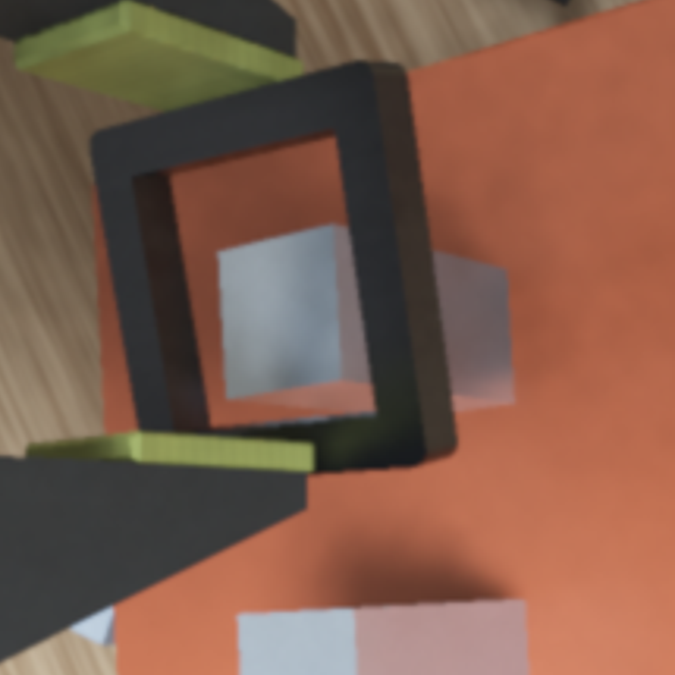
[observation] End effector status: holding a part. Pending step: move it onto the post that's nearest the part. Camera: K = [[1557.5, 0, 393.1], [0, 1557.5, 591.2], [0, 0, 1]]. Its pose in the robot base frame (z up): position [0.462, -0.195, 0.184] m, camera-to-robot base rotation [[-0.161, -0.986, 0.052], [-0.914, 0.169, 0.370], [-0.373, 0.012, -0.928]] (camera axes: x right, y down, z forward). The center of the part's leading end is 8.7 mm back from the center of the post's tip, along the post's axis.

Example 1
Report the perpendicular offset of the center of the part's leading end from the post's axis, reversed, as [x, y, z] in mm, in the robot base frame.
[1.1, 8.1, -2.2]

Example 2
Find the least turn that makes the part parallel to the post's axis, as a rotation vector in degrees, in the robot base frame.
[2, 11, -3]

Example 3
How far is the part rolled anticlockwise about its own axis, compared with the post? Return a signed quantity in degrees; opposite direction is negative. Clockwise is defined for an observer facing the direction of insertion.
-2

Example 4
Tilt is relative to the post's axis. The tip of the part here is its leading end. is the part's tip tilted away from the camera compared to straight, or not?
yes

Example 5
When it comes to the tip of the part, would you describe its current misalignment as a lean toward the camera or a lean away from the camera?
Away

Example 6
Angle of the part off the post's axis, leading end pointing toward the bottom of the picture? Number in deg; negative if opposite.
-11

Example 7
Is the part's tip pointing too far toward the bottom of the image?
No

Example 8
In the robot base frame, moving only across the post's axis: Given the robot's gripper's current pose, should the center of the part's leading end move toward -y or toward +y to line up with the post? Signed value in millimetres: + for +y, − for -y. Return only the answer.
8.1

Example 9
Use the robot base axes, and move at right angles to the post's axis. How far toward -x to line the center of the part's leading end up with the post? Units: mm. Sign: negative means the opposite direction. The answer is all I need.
-1.1

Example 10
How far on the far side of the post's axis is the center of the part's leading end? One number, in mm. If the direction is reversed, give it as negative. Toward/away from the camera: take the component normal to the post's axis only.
-8.1

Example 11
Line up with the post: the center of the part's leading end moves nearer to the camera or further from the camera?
Further

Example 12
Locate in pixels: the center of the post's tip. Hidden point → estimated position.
[278, 314]

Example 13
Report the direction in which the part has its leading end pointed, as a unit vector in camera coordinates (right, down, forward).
[0.58, -0.23, 0.78]

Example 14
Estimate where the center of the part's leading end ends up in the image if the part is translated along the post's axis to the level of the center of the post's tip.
[351, 300]

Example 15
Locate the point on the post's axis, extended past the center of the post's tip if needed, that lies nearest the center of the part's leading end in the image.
[211, 302]
